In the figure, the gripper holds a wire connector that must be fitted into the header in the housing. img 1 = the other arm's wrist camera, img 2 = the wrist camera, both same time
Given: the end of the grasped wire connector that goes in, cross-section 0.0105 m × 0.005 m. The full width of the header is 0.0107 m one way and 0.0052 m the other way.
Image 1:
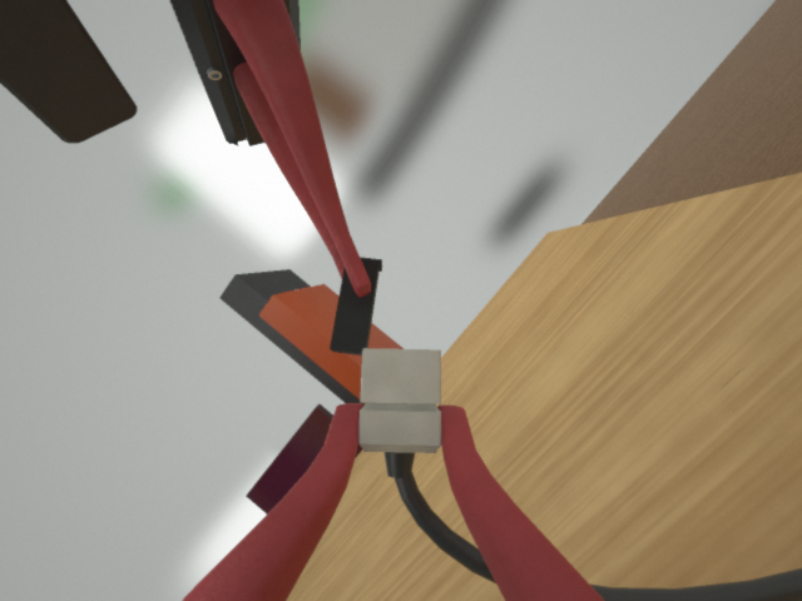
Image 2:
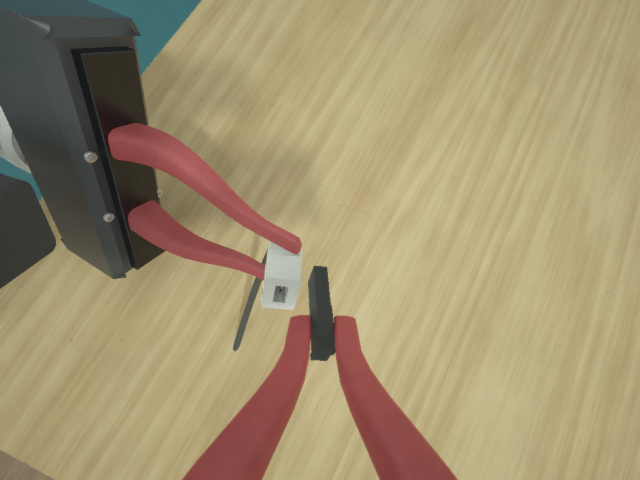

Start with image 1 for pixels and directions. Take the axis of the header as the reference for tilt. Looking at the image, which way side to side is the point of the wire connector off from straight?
Left
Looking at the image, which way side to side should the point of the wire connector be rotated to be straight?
Right
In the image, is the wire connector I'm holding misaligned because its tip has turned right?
No
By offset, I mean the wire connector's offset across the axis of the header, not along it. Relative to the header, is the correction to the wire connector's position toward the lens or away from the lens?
Toward the lens
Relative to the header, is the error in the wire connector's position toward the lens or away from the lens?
Away from the lens
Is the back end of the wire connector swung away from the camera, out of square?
Yes
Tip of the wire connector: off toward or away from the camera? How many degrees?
Toward, 2°
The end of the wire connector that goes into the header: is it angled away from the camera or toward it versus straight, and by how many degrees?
Toward the camera, 2°
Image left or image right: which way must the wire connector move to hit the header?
Image right
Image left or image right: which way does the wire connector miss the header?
Image left
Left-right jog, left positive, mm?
-14.8 mm
